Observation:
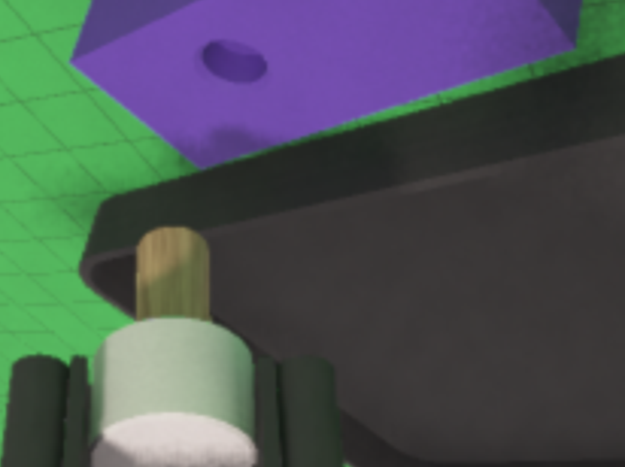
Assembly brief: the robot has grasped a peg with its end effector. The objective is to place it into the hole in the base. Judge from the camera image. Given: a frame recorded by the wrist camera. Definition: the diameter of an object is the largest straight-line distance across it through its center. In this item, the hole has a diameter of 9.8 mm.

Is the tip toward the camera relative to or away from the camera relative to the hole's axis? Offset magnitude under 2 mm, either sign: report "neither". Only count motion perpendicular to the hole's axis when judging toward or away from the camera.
neither
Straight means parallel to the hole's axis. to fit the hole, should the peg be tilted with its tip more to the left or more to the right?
right
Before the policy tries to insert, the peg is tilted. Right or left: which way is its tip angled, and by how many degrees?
Left, 12 degrees
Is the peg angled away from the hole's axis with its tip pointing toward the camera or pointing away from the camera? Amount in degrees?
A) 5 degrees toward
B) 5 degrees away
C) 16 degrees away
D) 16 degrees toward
C
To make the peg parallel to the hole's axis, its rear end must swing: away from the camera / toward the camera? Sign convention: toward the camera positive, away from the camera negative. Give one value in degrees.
-16
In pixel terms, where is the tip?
[173, 251]
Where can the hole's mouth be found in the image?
[232, 67]
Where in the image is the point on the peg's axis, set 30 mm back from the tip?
[172, 441]
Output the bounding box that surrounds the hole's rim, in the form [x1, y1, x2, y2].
[200, 45, 265, 89]
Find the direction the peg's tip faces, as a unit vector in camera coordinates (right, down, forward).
[0.01, -0.79, 0.61]
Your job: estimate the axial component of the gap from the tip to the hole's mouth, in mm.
31.6 mm
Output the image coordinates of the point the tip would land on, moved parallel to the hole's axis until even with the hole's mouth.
[226, 66]
